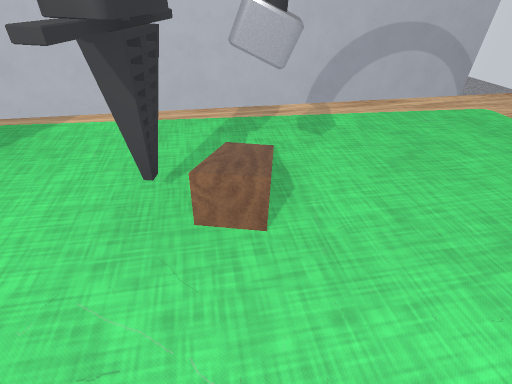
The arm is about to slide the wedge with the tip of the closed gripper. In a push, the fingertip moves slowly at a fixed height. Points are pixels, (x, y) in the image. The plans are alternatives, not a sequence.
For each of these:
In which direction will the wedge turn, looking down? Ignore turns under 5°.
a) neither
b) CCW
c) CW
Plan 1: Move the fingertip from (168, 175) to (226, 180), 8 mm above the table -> a
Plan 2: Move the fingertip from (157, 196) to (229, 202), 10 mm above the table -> b
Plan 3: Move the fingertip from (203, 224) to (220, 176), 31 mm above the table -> a
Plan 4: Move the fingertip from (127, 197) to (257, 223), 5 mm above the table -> b
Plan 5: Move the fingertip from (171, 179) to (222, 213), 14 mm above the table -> b
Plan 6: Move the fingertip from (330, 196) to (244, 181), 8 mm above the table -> a
